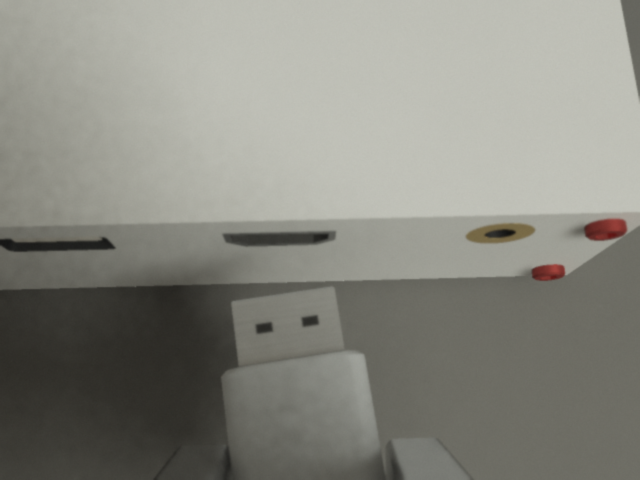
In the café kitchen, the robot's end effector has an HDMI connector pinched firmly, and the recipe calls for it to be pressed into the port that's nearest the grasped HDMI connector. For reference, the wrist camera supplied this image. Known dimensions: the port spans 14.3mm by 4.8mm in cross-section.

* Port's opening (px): [280, 238]
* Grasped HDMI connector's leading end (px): [283, 296]
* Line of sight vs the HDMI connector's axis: 78°
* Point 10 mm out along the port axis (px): [281, 305]
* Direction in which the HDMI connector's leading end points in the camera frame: [-0.16, -0.94, 0.29]
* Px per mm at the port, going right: 6.7
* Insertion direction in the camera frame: [-0.03, -0.95, 0.30]
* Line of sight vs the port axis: 73°
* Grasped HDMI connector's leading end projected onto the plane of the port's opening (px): [282, 229]
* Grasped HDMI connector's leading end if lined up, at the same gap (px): [281, 303]
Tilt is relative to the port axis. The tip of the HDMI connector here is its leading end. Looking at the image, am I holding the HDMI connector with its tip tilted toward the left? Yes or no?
Yes
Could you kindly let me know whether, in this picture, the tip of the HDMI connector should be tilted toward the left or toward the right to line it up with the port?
The tip should be tilted toward the right.
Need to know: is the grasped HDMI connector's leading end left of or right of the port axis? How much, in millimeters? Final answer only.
Right, 0.3 mm
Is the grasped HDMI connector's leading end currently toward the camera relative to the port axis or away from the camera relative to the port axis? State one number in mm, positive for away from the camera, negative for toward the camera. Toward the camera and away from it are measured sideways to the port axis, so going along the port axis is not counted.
-4.7
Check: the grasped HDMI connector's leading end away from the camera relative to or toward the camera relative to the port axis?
Toward
